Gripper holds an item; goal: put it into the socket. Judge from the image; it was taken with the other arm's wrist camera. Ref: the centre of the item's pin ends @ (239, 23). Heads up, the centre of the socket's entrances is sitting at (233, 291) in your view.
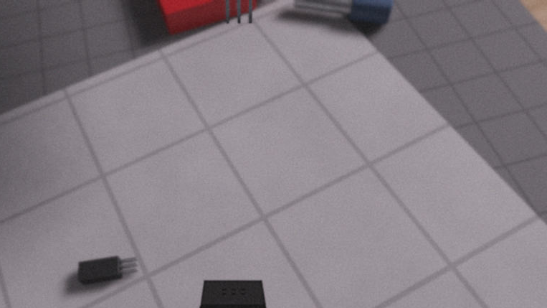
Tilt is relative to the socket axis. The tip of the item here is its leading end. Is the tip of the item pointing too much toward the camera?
No

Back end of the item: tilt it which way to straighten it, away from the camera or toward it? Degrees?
Away from the camera, 6°

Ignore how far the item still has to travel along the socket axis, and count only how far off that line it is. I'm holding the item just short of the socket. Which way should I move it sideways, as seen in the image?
Left.

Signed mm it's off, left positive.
-1 mm

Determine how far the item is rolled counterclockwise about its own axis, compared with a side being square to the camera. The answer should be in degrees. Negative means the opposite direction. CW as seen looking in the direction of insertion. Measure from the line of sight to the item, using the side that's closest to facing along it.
1
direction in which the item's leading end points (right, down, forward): [0.02, 0.93, 0.38]
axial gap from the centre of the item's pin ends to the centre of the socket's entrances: 68 mm
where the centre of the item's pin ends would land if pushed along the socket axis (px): (237, 293)
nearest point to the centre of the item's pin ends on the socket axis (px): (233, 24)
